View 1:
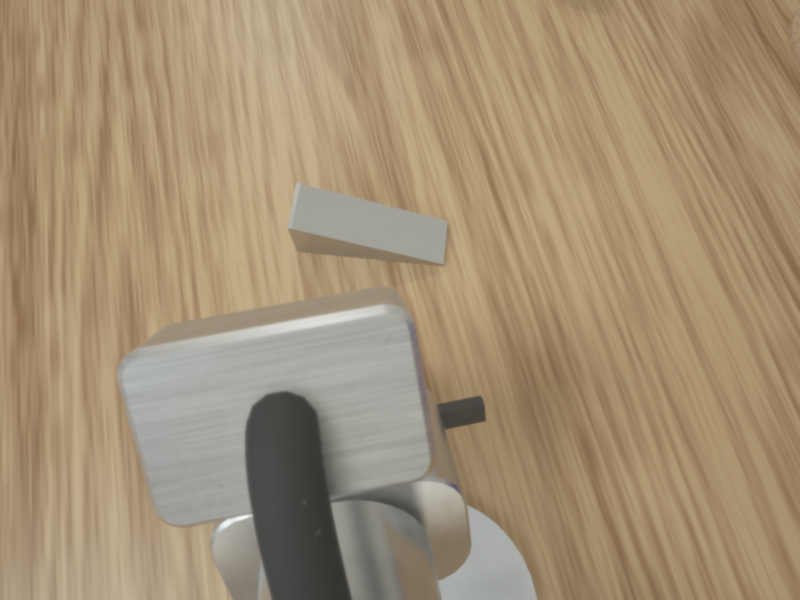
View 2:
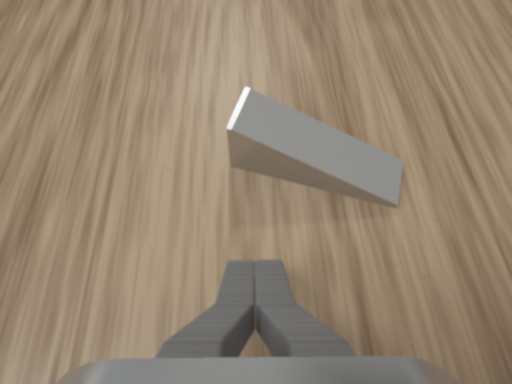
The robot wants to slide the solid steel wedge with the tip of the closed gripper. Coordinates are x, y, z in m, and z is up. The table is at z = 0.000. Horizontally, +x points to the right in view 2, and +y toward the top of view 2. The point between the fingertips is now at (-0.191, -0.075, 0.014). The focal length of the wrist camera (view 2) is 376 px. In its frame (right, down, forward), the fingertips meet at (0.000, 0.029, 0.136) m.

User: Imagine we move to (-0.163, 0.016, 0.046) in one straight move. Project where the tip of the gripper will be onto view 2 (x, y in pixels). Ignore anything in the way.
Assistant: (321, 36)

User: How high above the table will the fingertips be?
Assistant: 0.046 m

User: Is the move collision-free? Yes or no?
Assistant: Yes

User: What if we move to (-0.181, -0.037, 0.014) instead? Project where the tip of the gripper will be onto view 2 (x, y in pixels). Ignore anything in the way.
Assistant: (278, 185)

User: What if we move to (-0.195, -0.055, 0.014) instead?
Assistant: (245, 223)

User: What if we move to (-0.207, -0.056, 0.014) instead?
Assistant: (214, 226)

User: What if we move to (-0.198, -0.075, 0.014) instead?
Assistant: (236, 272)
